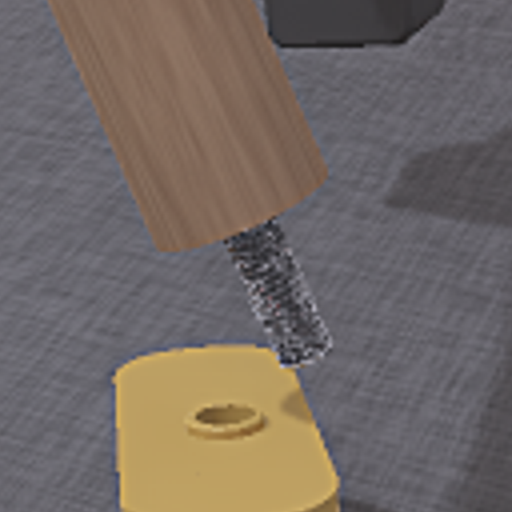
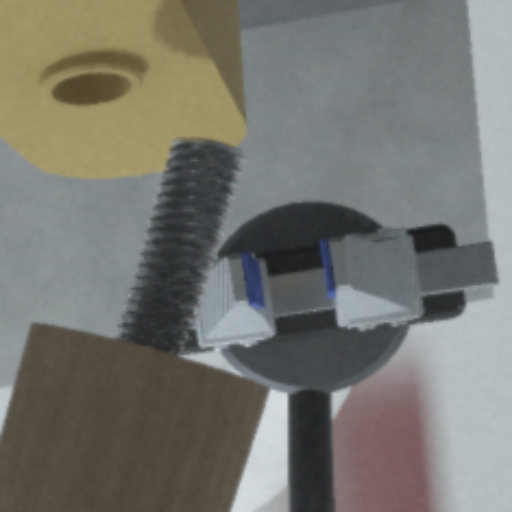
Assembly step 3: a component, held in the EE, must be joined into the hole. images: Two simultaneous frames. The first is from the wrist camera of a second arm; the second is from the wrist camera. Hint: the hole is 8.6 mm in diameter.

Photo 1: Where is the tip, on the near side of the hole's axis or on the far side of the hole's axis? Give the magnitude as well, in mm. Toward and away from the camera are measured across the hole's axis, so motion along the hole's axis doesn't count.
near side, 1 mm
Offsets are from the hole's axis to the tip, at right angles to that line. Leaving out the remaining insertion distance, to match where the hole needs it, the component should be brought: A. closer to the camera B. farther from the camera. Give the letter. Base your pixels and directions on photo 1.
B
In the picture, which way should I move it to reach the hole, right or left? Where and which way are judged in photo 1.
left
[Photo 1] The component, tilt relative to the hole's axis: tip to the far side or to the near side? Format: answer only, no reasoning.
far side
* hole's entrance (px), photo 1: (225, 414)
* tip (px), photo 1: (306, 356)
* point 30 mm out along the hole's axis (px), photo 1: (209, 203)
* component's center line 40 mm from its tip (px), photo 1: (188, 88)
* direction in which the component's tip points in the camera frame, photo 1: [0.41, 0.87, 0.28]
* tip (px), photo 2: (209, 148)
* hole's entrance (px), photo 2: (91, 89)
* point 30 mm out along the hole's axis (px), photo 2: (102, 359)
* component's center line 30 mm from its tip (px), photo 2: (126, 423)
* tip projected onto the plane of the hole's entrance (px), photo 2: (205, 74)
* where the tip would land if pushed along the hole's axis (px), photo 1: (309, 413)
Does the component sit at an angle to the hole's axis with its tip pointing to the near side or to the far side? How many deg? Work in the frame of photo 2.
near side, 5.3 degrees
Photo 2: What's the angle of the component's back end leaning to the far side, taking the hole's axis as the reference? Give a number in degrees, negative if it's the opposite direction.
5.3
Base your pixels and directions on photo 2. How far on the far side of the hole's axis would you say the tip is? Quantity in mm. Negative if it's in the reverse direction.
0
